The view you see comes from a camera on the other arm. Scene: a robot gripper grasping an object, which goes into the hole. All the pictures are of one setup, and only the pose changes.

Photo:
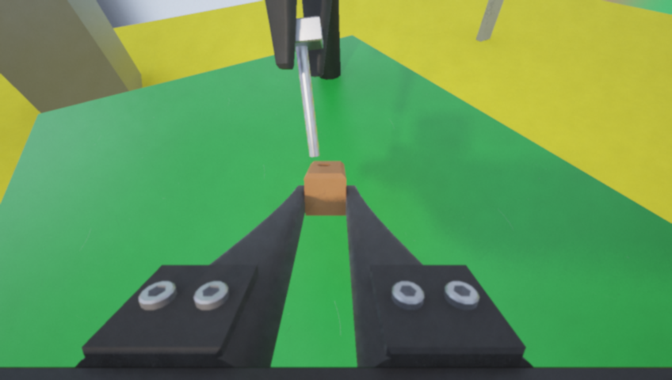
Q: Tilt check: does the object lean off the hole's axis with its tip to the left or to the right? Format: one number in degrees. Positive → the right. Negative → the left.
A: 6
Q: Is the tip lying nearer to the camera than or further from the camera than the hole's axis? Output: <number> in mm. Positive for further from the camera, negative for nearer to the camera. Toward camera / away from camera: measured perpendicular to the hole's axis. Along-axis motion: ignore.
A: 1.5
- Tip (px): (314, 155)
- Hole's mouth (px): (323, 165)
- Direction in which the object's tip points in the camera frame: [0.10, 0.94, 0.31]
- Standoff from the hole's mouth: 3.7 mm

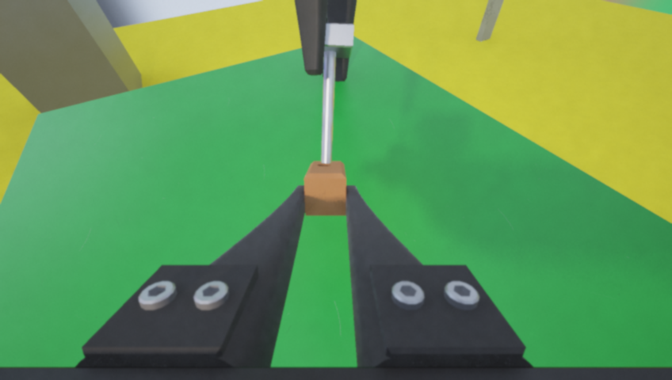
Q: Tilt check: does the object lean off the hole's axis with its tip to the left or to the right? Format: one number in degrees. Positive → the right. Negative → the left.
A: -2
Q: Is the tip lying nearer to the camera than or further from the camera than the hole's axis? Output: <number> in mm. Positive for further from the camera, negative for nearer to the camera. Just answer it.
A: -2.8
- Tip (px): (326, 162)
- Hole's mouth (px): (323, 165)
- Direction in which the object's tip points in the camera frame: [-0.04, 0.97, 0.24]
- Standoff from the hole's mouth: 1.6 mm

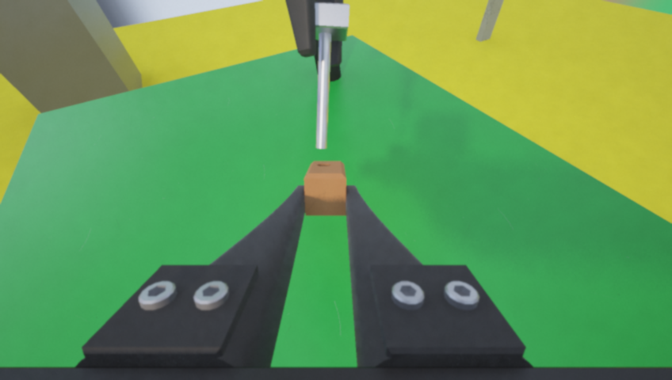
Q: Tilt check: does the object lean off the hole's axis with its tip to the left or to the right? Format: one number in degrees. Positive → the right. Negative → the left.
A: -3
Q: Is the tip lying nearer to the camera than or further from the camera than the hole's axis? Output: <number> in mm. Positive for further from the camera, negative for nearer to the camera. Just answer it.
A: -2.1
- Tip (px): (321, 148)
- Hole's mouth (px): (323, 165)
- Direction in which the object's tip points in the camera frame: [-0.05, 0.96, 0.26]
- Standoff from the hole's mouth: 7.4 mm

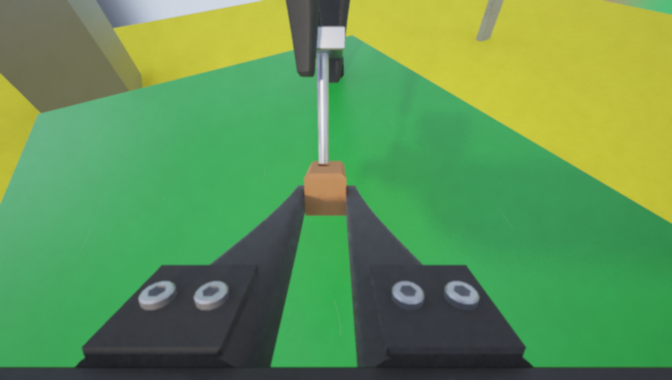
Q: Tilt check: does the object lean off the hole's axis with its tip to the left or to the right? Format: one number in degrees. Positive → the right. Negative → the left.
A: 0
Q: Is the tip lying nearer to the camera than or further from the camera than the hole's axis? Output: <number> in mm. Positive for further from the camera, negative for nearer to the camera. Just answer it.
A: 0.0
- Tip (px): (323, 162)
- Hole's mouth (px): (323, 165)
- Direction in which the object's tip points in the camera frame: [0.00, 0.96, 0.29]
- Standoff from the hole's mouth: 1.0 mm

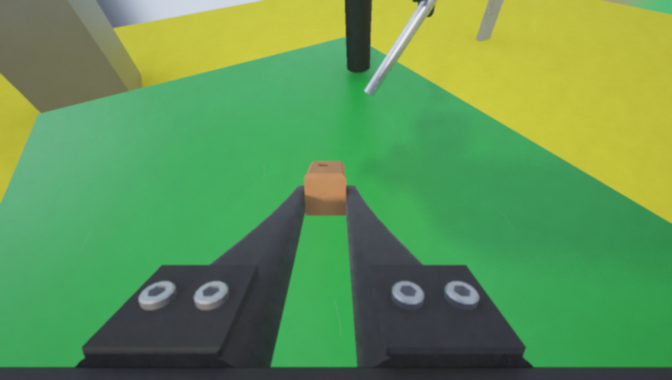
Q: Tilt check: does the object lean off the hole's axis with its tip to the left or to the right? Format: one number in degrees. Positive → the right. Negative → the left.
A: -32
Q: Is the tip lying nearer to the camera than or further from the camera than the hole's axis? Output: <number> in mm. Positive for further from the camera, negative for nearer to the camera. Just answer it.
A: 2.5
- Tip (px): (368, 93)
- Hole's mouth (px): (323, 165)
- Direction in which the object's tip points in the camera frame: [-0.52, 0.72, 0.46]
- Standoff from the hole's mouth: 28.4 mm
